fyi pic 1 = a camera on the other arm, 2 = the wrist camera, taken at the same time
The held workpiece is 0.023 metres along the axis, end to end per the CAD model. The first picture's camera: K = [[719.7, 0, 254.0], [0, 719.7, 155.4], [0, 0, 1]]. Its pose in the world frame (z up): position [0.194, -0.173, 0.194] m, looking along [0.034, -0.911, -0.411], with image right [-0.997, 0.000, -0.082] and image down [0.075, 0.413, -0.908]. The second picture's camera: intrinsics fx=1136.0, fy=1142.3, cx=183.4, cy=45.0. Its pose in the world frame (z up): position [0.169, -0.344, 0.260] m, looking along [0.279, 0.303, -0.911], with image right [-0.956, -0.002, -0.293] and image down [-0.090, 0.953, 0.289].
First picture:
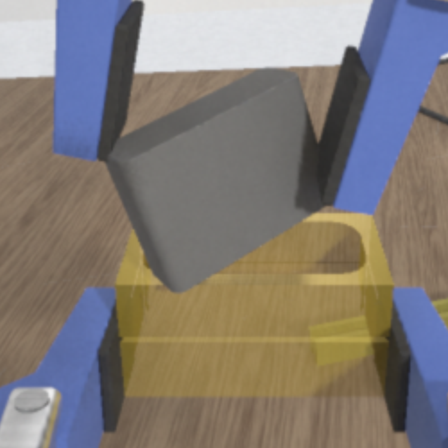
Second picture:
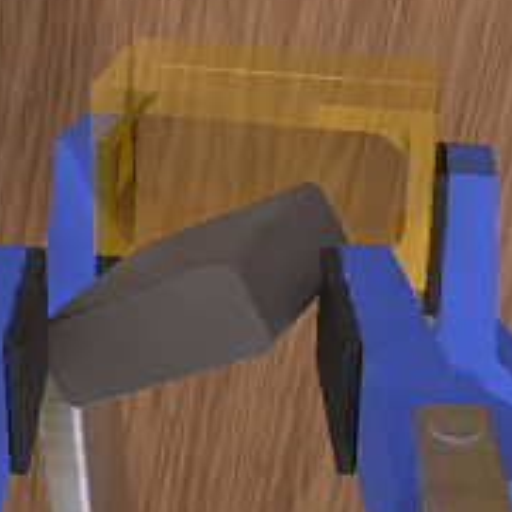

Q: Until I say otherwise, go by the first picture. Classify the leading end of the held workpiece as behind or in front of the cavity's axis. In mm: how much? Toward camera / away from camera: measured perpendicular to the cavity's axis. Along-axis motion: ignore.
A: in front, 7 mm
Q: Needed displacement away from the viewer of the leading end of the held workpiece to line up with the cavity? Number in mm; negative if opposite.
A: 7
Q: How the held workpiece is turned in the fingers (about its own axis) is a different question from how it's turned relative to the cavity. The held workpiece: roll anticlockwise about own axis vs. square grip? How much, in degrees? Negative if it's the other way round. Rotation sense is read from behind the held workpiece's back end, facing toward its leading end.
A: 32
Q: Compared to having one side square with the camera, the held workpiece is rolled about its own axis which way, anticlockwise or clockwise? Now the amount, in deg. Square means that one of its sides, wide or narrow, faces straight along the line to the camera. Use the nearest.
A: anticlockwise, 21°
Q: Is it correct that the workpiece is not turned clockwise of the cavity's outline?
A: Yes
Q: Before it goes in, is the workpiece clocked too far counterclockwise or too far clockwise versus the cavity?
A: counterclockwise
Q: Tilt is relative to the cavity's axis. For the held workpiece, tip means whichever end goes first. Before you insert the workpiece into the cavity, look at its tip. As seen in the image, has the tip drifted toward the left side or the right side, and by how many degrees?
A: The right side, 17 degrees
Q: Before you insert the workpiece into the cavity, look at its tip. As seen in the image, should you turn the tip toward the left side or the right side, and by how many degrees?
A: The left side, 17 degrees
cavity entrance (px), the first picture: (254, 246)
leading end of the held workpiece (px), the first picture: (245, 235)
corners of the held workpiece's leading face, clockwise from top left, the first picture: (149, 272), (302, 183), (339, 199), (177, 297)
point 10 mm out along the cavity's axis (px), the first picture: (254, 195)
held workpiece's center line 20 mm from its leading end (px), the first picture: (206, 127)
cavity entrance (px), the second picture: (256, 187)
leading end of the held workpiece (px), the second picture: (236, 253)
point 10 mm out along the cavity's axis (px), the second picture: (244, 220)
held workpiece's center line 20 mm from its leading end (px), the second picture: (156, 327)
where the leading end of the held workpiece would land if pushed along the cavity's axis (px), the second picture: (244, 233)
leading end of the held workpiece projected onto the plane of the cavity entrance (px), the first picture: (245, 266)
